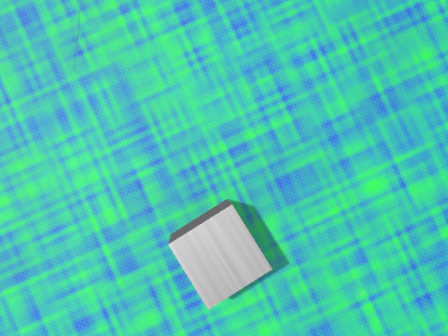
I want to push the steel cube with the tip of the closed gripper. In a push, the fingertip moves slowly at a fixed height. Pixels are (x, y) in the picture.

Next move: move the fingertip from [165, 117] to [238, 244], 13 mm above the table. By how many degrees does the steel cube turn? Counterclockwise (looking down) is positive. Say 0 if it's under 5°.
-54
